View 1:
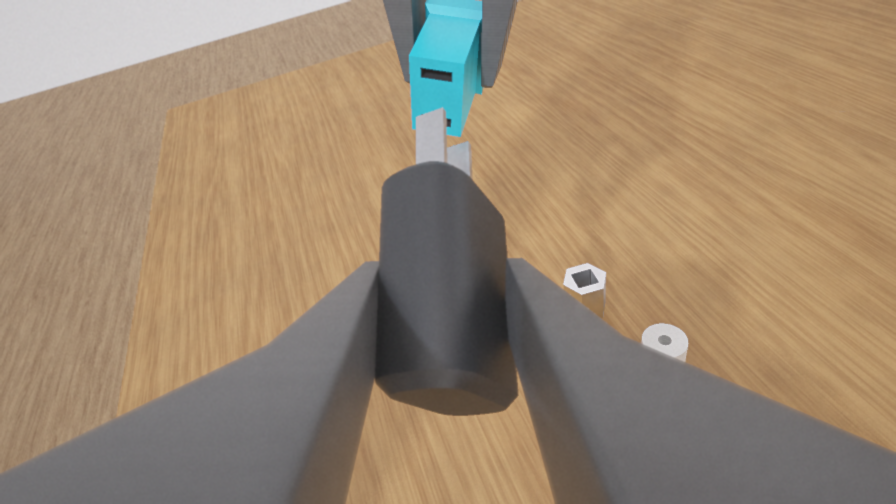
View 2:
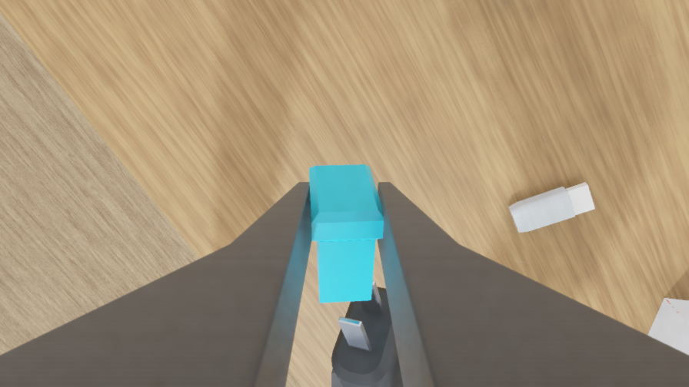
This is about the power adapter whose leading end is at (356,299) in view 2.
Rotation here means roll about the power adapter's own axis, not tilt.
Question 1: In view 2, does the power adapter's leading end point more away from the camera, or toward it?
Toward
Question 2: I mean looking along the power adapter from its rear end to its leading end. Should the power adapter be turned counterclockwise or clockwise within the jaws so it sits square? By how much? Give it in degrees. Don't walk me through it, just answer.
Clockwise, 26°
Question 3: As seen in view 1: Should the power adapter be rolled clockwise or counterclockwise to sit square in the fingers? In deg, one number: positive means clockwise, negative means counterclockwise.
26
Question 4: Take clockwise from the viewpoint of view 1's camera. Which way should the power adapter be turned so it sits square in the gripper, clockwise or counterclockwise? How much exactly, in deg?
Clockwise, 26°
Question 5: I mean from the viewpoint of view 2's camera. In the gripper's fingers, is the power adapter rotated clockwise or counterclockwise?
Clockwise
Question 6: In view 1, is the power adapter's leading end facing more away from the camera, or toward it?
Away
